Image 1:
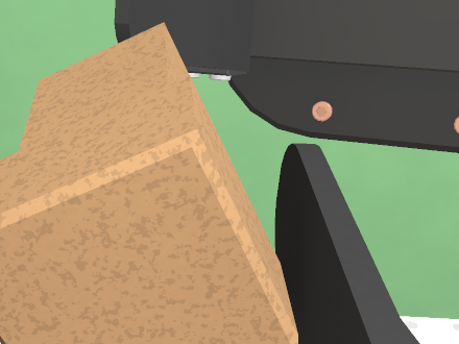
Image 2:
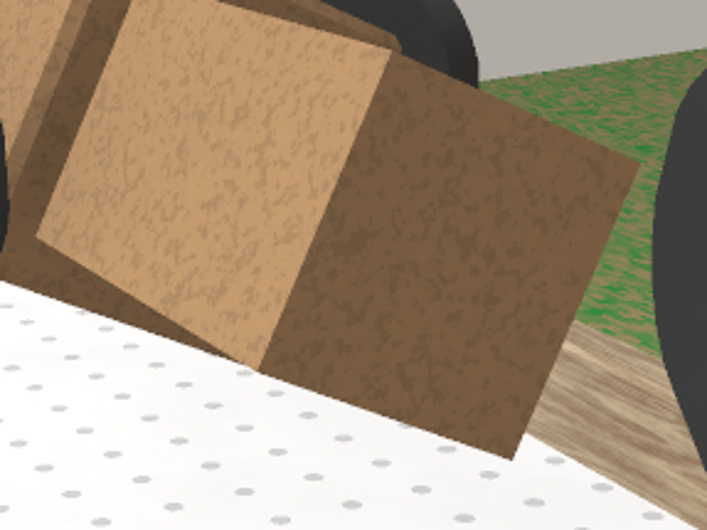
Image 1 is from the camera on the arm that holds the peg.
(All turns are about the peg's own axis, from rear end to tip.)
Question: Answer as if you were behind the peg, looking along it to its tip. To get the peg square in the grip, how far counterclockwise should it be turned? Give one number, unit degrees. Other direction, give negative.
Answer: -27.7
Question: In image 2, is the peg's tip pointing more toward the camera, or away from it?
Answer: Toward
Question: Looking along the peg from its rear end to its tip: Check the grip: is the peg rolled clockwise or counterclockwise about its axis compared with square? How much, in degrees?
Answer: Counterclockwise, 27.7°
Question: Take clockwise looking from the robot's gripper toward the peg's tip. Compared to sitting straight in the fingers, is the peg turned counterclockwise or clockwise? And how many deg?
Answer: Counterclockwise, 27.7°
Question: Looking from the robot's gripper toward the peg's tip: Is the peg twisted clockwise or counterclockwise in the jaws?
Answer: Counterclockwise
